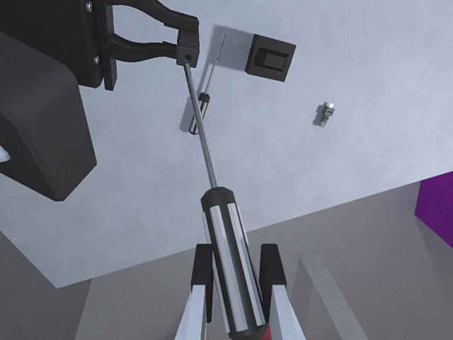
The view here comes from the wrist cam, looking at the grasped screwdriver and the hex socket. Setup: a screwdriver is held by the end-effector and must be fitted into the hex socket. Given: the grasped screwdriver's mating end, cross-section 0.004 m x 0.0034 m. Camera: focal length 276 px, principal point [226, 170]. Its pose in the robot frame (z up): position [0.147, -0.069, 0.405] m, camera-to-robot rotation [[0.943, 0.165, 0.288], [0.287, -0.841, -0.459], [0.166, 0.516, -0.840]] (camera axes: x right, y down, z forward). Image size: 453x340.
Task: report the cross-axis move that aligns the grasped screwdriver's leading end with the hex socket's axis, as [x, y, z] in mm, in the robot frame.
[1.1, -0.4, -0.3]
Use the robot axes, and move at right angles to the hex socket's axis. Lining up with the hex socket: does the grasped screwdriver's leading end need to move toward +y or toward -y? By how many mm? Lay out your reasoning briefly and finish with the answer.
Move to the right ≈ 1.0 mm, along [0.97, 0.22, 0.04]
Move away from the viewer ≈ 0.7 mm, along [0.22, -0.85, -0.48]
y: 1.0 × 0.22 + 0.7 × -0.85 = -0.4 mm
=> -y, 0.4 mm
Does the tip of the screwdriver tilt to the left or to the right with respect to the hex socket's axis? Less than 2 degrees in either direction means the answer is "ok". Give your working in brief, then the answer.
Tip at [186, 65]
50 mm back along its center line: [202, 134]
If it were straight, that would be at [186, 130]
The difference has a component of 16.2 px to the right
At about 1.92 px/mm, that's 16.2 / 1.92 = 8.4 mm
Its tail end leans asin(8.4 / 50) = 10° that way, so its tip points to the left
=> Left
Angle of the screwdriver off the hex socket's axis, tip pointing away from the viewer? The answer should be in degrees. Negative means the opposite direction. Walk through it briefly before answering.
Tip at [186, 65]
50 mm back along its center line: [202, 134]
If it were straight, that would be at [186, 130]
The difference has a component of 4.8 px away from the viewer
At about 1.18 px/mm, that's 4.8 / 1.18 = 4.1 mm
Its tail end leans asin(4.1 / 50) = 5° that way, so its tip points toward the viewer
=> -5
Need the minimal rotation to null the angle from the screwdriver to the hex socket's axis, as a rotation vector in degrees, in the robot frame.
[-2, -9, -5]
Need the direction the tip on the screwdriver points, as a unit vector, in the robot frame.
[-0.25, 0.50, -0.83]
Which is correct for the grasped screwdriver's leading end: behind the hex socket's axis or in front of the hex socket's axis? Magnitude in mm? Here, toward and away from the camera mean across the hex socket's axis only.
In front, 0.7 mm
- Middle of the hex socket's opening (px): [187, 58]
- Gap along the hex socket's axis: 7.4 mm
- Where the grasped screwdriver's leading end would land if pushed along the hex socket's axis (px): [186, 57]
